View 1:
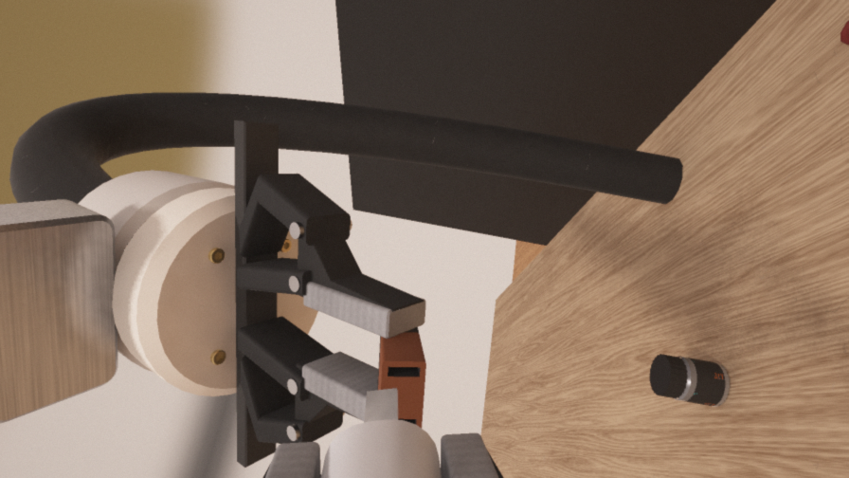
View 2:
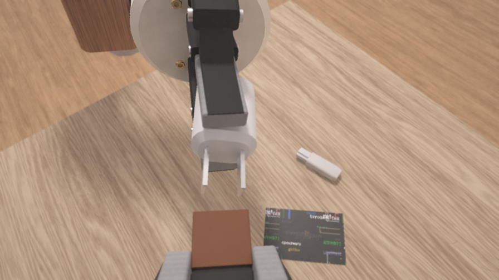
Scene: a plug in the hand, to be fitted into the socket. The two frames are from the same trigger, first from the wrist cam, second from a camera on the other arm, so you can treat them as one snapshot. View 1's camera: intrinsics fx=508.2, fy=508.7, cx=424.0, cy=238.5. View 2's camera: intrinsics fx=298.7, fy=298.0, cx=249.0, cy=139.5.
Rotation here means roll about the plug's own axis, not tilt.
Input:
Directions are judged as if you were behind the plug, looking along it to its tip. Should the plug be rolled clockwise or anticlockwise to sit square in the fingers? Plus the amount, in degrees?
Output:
clockwise, 5 degrees

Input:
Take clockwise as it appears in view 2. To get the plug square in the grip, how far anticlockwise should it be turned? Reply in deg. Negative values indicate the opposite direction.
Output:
+5

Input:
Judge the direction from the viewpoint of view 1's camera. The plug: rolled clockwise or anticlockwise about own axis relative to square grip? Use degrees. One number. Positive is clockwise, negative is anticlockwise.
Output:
-5
